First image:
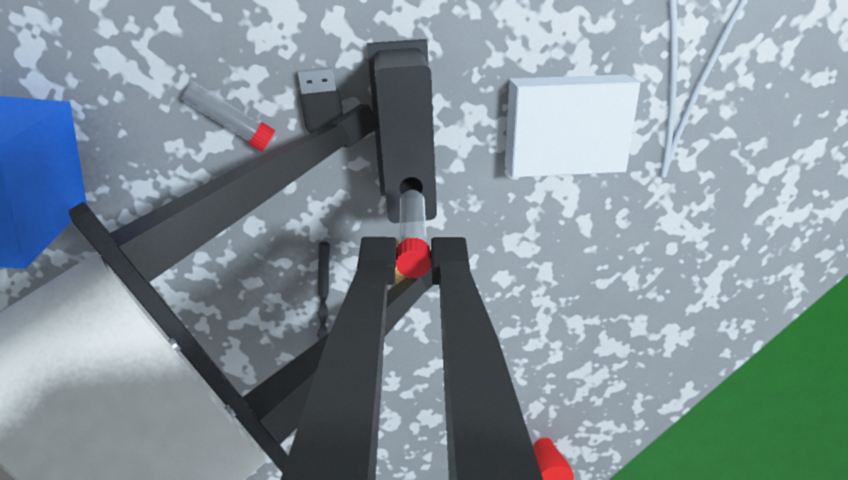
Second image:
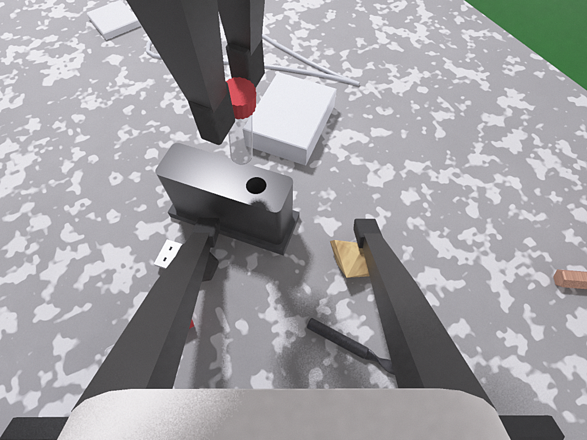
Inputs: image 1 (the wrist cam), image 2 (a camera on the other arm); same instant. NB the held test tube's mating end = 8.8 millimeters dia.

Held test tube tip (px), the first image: x=412, y=199
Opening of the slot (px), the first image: x=411, y=187
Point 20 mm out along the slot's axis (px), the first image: x=415, y=209
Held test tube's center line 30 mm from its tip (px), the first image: x=413, y=250
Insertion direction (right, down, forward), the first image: [-0.10, -0.47, 0.88]
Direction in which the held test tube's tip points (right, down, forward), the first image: [-0.03, -0.59, 0.81]
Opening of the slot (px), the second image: x=256, y=185
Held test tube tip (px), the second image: x=241, y=156
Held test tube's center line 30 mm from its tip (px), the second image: x=239, y=106
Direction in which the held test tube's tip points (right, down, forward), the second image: [-0.10, 0.37, 0.92]
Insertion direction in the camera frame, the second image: [-0.01, 0.48, 0.88]
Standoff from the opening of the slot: 20.3 mm
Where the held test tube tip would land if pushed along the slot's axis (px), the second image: x=246, y=184
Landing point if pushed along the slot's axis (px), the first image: x=408, y=178
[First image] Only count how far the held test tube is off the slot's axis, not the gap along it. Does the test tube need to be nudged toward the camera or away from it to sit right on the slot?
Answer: Away from it
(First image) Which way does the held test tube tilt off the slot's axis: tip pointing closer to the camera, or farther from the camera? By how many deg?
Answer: Closer, 7°
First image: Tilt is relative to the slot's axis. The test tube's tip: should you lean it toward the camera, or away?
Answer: away
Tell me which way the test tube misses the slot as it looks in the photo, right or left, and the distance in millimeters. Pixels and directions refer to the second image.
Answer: Left, 4.1 millimeters
